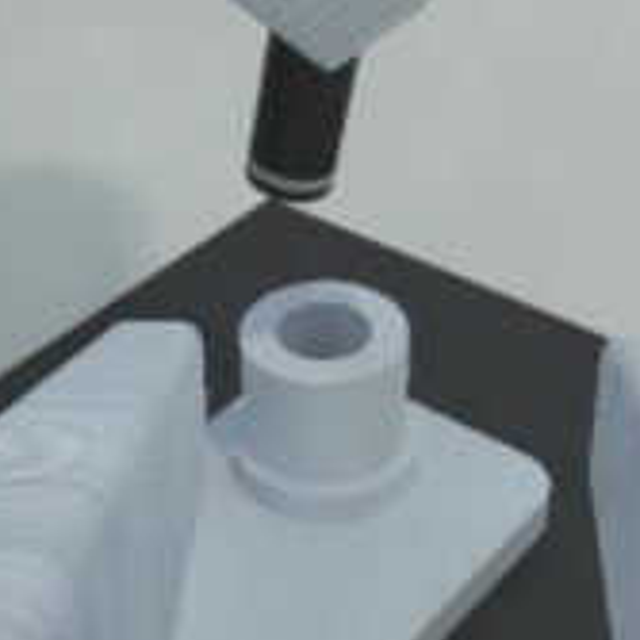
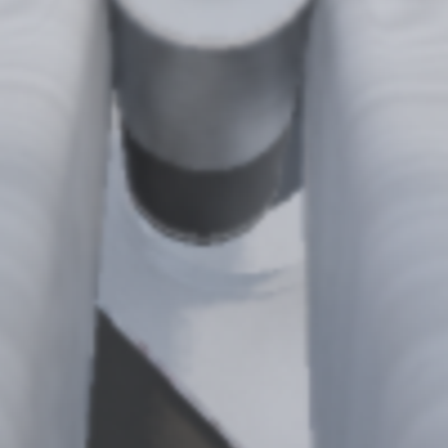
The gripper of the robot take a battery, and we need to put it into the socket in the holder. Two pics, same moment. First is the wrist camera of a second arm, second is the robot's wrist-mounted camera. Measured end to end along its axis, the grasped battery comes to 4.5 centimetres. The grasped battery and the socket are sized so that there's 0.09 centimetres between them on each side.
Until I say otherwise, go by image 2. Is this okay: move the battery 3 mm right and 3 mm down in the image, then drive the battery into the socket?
No. That move goes the wrong way. Swing the battery's tail end 12° down in the image, pivoting on its tip. Shift the battery 3 mm right and 3 mm up in the image. Then guide it straight in.

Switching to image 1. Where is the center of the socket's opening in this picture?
[323, 330]

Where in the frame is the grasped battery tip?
[288, 181]

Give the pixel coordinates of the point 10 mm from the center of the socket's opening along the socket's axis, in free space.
[322, 264]

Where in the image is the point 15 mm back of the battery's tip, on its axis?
[310, 66]

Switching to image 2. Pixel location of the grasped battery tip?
[202, 169]

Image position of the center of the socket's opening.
[243, 135]

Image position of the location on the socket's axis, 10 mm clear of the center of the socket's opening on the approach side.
[245, 127]

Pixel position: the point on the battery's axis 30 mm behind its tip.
[208, 34]

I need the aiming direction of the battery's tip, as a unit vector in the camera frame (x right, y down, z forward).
[-0.01, 0.34, 0.94]

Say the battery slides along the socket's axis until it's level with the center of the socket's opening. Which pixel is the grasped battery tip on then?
[204, 180]

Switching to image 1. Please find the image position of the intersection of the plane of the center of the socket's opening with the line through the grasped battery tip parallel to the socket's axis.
[293, 318]

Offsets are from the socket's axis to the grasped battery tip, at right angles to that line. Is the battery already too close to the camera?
No
